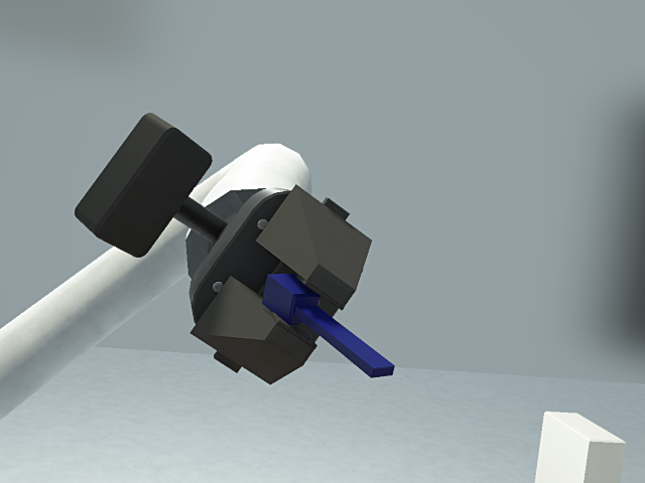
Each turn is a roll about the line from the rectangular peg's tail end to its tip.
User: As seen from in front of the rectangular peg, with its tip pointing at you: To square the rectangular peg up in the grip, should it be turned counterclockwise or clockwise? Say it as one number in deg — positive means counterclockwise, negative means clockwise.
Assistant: -29
